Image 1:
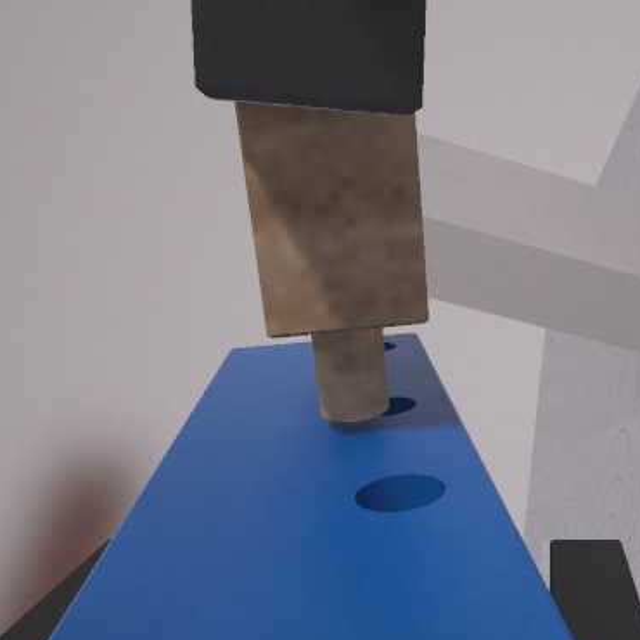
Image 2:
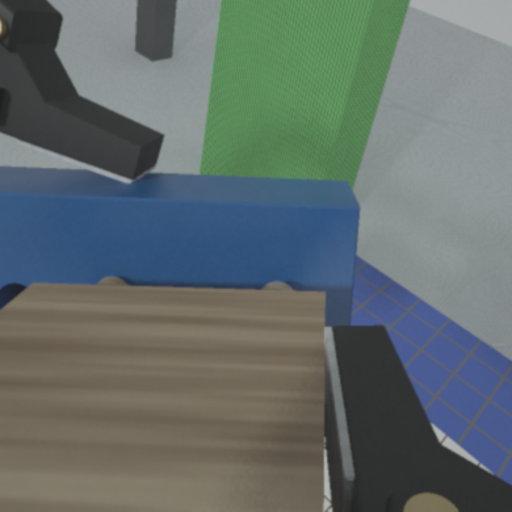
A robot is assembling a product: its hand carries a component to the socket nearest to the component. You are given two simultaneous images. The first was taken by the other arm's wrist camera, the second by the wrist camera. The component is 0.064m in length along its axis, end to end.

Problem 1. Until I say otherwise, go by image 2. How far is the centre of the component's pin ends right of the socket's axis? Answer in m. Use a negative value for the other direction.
-0.0061
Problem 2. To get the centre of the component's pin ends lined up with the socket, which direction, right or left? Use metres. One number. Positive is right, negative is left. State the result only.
+0.0061
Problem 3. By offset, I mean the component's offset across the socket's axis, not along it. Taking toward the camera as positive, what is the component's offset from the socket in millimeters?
2.3 mm
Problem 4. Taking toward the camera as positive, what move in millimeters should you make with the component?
-2.3 mm
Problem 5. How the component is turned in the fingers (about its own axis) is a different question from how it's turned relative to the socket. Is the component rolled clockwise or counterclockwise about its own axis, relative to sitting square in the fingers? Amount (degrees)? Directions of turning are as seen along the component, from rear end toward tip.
0 degrees
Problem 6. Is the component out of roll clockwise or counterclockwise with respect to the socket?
counterclockwise
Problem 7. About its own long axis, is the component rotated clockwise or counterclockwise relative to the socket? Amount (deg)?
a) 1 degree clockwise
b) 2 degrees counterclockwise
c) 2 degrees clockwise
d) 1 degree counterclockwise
b
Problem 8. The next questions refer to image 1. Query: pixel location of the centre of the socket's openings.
(376, 372)
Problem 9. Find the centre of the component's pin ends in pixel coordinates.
(346, 367)
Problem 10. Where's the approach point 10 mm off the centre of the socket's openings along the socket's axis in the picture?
(369, 295)
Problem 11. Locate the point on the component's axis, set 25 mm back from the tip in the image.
(323, 150)
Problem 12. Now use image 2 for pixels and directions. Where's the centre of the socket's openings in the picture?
(226, 307)
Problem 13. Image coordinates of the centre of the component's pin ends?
(195, 294)
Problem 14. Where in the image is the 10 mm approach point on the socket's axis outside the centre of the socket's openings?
(221, 335)
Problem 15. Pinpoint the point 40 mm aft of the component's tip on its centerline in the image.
(114, 451)
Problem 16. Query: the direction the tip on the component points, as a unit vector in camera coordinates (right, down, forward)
[0.05, -0.24, 0.97]
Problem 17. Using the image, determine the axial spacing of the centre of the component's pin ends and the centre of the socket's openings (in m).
0.0024 m
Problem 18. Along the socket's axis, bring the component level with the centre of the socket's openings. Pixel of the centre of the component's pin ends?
(197, 289)
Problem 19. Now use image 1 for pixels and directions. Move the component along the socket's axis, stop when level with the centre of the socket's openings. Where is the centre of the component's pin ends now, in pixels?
(348, 386)
